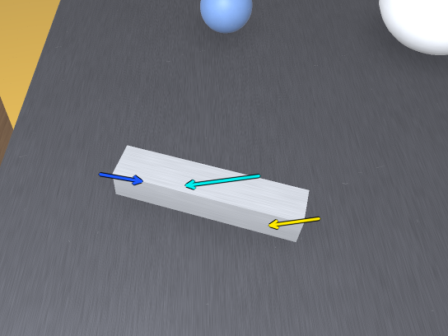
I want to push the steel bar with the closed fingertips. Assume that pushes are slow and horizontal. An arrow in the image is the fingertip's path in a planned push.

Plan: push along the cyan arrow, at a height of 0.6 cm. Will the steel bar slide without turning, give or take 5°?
No
